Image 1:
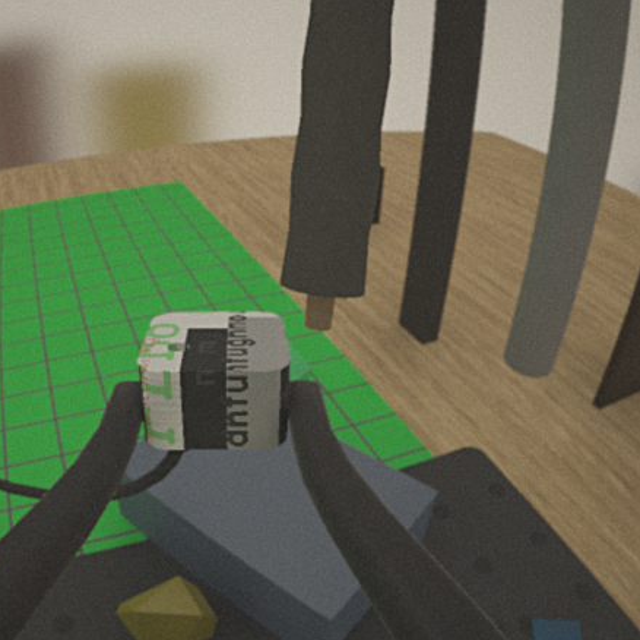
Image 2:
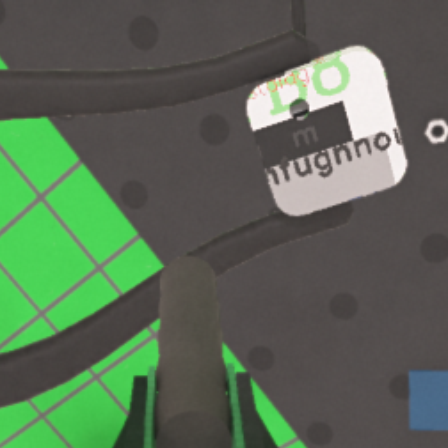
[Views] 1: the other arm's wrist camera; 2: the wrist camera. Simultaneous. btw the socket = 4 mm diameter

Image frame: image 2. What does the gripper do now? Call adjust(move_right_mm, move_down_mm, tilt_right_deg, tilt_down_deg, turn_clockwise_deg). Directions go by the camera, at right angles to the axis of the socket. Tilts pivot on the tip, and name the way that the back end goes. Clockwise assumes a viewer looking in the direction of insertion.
adjust(20.4, -29.2, -8, -3, 0)

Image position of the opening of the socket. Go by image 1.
[178, 346]

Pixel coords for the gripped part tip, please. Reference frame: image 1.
[317, 327]

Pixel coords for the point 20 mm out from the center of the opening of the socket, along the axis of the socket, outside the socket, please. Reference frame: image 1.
[173, 239]

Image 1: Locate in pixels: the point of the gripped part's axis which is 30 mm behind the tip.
[344, 89]

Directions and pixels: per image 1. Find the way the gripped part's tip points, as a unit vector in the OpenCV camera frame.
[-0.09, 0.94, 0.32]

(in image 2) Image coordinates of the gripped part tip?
[187, 274]

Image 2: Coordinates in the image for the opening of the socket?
[299, 109]

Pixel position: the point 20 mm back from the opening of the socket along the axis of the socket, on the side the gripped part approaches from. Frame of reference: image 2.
[297, 123]

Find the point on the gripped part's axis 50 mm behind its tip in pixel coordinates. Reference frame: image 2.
[191, 386]

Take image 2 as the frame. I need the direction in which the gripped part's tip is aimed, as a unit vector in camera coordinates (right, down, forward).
[-0.05, -0.48, 0.88]

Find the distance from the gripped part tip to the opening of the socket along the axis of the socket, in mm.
15.8 mm

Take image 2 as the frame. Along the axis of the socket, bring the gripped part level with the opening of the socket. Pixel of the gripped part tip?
[197, 253]

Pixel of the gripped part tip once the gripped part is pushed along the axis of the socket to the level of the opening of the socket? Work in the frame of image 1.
[310, 431]

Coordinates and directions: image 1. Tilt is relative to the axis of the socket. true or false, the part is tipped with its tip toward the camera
true

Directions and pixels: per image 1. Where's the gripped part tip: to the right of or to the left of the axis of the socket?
Right

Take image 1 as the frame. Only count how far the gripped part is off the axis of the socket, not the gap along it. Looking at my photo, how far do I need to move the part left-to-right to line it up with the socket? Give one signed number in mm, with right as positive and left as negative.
-20.9 mm
